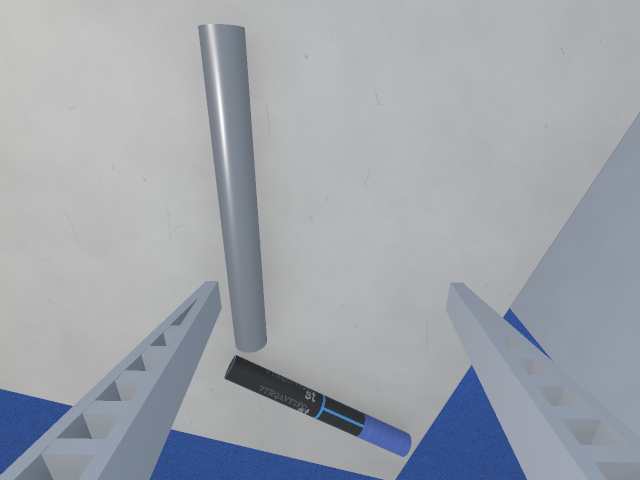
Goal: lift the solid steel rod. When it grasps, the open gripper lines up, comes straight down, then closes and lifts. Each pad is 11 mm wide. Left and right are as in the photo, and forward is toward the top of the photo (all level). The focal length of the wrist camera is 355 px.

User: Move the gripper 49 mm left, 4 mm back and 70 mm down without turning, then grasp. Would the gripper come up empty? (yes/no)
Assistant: no
